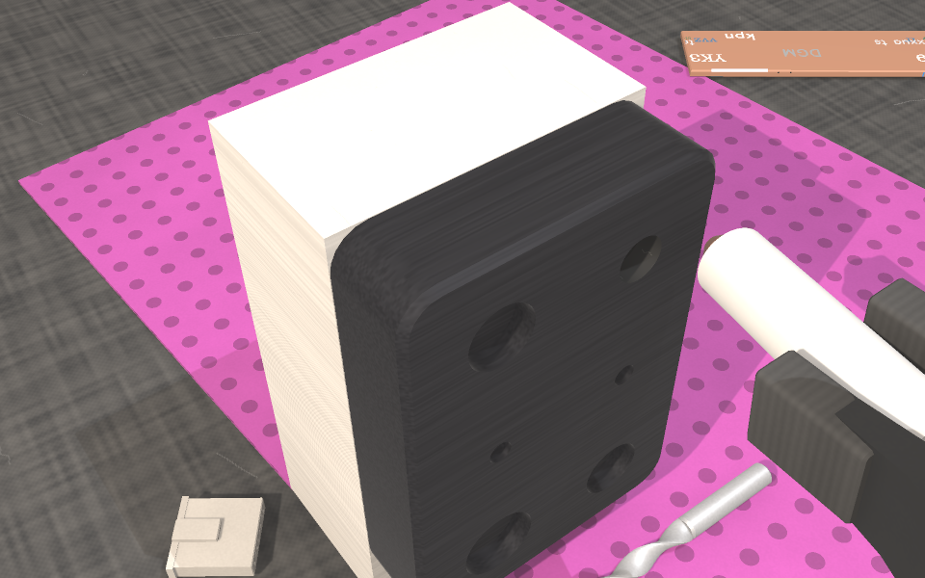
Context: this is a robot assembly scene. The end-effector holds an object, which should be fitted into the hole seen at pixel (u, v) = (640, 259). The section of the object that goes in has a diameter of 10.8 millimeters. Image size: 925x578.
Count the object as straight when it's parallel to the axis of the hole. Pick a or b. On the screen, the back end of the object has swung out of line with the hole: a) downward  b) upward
a
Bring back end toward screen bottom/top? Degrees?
Toward screen top, 6°
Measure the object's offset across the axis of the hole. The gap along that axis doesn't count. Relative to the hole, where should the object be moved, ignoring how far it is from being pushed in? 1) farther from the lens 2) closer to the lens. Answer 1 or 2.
2
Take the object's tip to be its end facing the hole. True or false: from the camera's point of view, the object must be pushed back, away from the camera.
False
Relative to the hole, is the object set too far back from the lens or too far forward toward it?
Too far back from the lens, 10.4 mm.
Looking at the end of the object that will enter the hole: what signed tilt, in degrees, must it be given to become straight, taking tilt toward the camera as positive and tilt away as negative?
14°
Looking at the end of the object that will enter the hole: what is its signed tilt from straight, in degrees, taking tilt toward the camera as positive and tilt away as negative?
-14°
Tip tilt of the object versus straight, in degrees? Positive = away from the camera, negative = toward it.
+14°
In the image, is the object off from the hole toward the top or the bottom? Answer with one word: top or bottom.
top
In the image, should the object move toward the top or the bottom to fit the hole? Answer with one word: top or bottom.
bottom
